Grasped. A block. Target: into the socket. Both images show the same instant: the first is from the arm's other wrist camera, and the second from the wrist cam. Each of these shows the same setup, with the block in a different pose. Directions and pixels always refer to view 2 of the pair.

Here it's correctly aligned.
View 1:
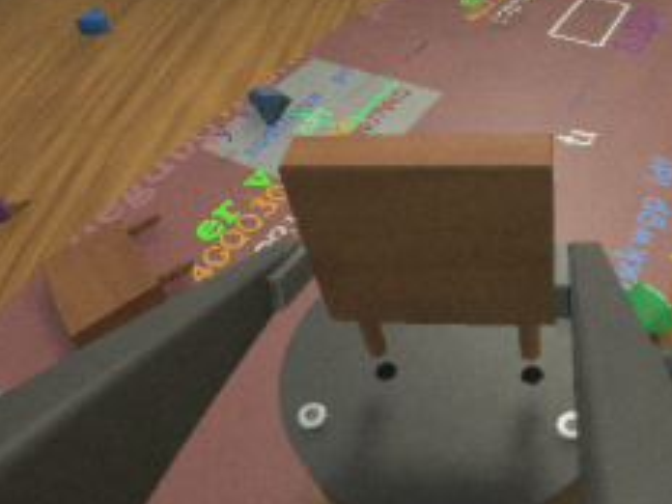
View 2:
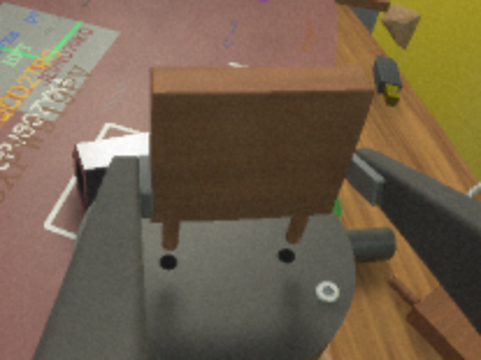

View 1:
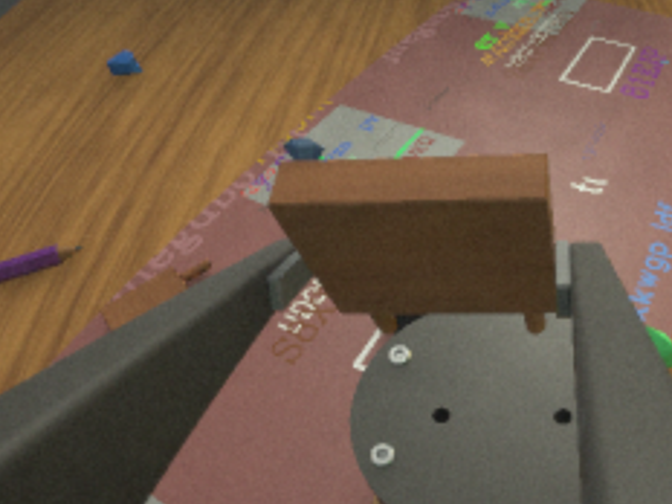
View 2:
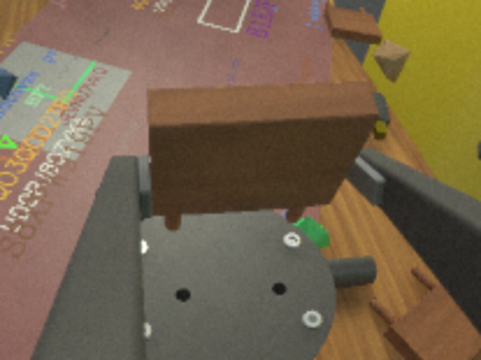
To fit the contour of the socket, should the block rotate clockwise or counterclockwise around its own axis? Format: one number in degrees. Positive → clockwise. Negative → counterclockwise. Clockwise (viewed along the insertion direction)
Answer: 0
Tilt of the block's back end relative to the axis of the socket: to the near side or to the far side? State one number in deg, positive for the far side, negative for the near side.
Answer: -14
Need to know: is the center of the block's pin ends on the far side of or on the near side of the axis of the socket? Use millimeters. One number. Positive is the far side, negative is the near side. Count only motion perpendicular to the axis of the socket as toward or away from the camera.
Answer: -4.2
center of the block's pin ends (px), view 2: x=233, y=221

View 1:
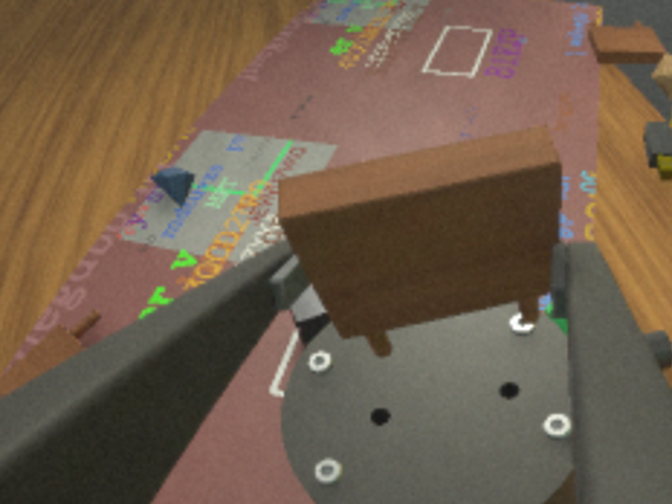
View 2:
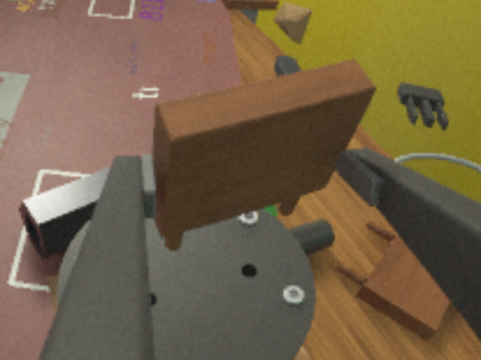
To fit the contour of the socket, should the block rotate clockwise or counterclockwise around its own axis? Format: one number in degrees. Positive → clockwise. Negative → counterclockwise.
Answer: 0
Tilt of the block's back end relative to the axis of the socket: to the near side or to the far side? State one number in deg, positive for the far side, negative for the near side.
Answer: -10
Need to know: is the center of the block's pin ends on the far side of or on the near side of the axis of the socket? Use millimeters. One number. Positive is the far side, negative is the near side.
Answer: +3.2
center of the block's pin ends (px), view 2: x=231, y=227

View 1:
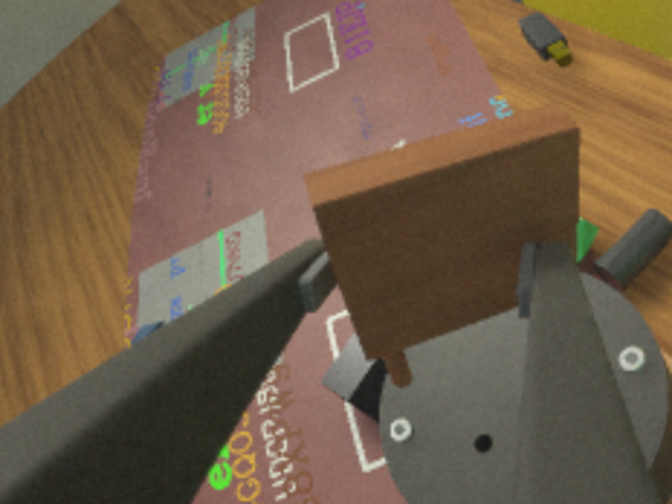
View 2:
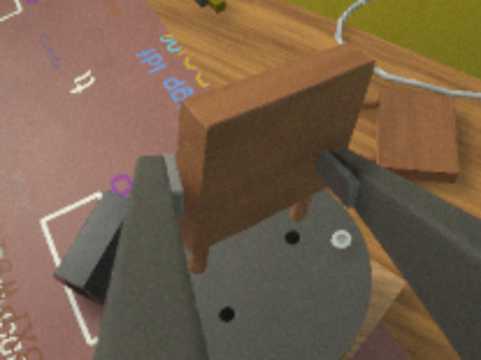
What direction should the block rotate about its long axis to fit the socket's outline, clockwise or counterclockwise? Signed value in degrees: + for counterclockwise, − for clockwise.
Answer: +15
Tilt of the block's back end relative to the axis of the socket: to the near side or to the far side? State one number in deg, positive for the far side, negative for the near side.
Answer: +13
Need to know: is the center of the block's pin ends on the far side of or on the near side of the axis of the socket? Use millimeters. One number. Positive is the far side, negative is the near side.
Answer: +0.1
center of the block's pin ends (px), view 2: x=250, y=242

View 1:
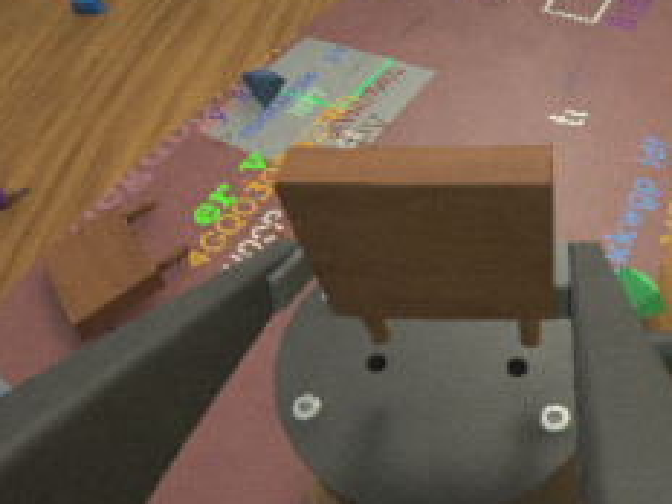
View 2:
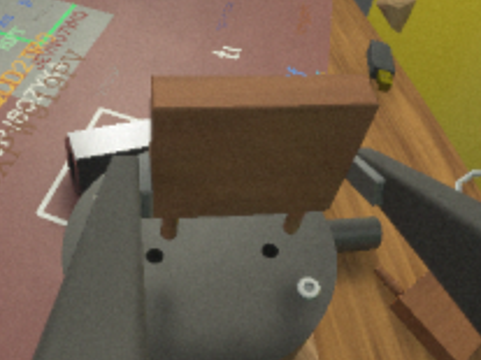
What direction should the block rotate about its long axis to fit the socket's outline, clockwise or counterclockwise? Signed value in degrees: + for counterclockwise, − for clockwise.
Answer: 0
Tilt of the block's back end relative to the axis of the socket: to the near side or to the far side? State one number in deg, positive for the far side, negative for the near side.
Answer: -4
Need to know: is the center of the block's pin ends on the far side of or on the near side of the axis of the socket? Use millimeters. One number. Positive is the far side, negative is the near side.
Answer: +1.3
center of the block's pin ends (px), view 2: x=230, y=231

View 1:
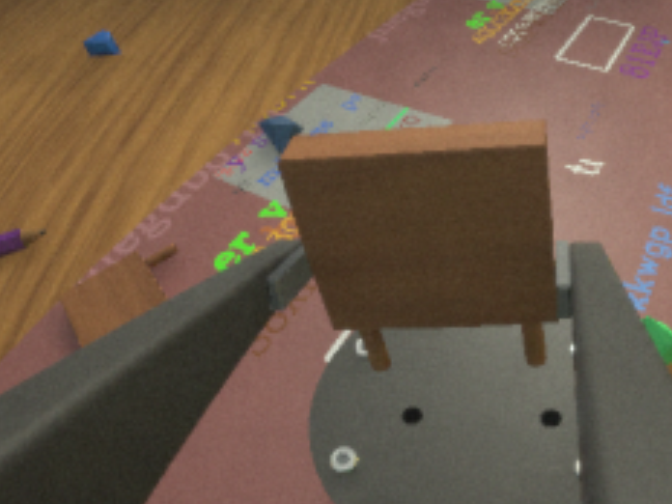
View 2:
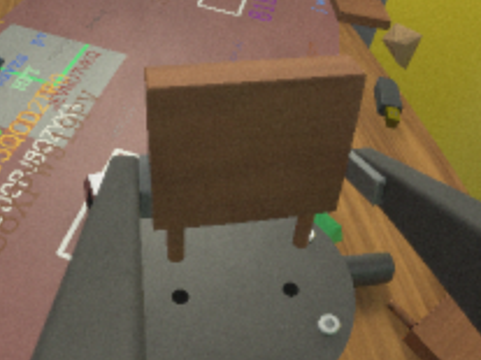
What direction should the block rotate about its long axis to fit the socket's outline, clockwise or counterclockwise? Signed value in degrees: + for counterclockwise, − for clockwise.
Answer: -2
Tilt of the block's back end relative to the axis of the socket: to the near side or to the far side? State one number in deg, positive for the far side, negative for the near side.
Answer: +5
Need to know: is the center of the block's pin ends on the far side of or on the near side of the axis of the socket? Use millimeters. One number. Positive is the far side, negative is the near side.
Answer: -0.9
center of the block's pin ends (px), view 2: x=239, y=251
